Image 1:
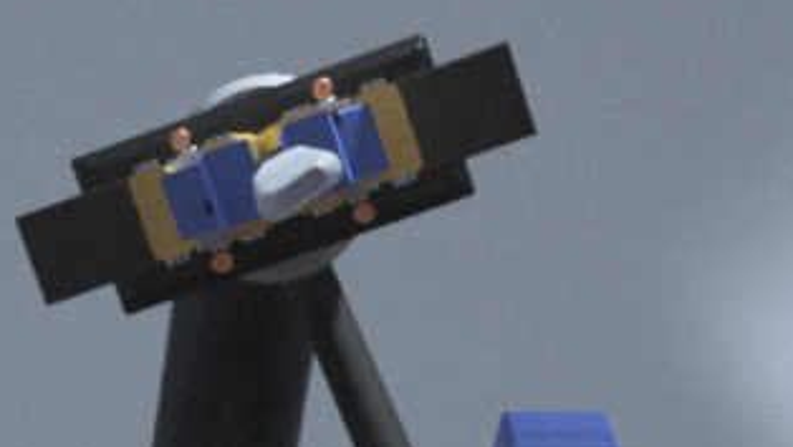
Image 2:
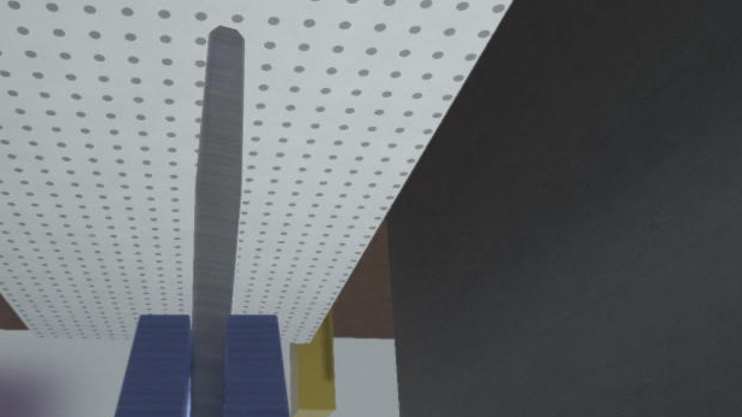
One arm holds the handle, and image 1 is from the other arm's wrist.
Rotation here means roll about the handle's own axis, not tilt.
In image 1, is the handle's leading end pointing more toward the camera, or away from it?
toward

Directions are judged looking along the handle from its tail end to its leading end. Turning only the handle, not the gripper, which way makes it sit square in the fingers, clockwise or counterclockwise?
counterclockwise

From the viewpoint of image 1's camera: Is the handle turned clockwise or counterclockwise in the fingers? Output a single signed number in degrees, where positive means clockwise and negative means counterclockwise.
-16

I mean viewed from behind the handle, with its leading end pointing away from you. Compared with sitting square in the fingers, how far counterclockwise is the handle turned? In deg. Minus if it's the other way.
-16

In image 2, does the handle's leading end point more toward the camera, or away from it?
away
